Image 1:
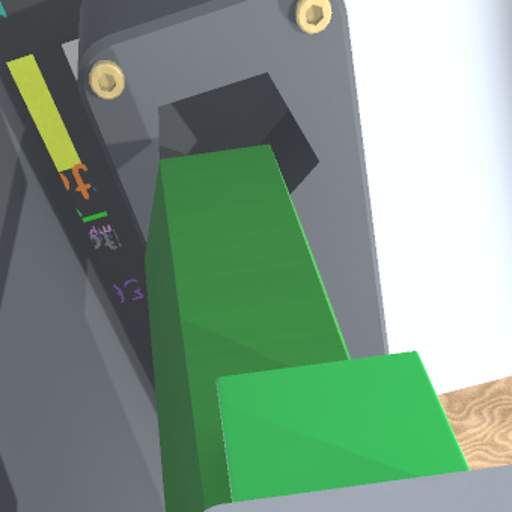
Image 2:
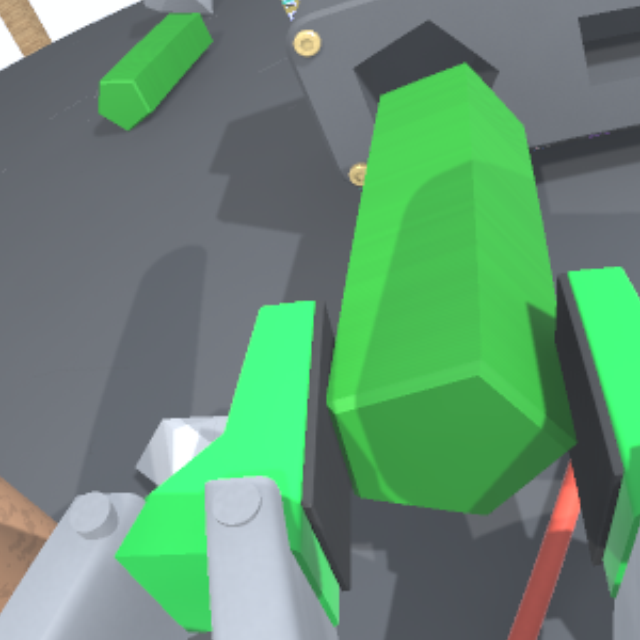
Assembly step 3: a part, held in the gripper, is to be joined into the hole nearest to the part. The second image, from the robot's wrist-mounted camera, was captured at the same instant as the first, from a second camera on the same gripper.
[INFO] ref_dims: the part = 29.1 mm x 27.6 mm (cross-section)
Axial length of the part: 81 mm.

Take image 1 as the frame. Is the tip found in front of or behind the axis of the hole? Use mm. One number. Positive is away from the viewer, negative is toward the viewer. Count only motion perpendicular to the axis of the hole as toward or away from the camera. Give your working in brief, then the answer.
Image 1: tip at [221, 219], hole at [232, 161]
Image 2: tip at [447, 128], hole at [425, 89]
Let g be the gap along the axis, d the offset away from image 1's camera, and s the offset to the right in image 1
s ≈ -3.8 mm
In image 1 it looks 8.6 mm out along the axis: 0.48 g + 0.88 d + 0.02 s = 8.6
In image 2 it looks 3.6 mm across the axis (right is positive): 0.99 d - 0.11 s = 3.6
Solving: g = 12.2 mm, d = 3.2 mm
Final answer: 3.2
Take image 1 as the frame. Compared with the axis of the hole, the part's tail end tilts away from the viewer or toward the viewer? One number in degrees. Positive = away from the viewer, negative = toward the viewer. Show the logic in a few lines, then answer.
If it were straight, the part would be seen about 32° from end-on
It's seen about 29° from end-on
Its tail end leans 32 - 29 = 3° toward the viewer, so its tip points away from the viewer
Final answer: -3
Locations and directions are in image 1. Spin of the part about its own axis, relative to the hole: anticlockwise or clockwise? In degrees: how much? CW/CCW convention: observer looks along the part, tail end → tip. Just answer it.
10° clockwise
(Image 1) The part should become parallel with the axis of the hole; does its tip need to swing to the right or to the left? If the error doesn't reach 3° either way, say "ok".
ok
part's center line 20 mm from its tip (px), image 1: [236, 283]
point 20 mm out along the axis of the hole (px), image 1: [245, 223]
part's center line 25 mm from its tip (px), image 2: [447, 192]
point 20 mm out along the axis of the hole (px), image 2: [430, 132]
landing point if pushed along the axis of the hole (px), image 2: [443, 102]
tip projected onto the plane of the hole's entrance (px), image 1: [214, 182]
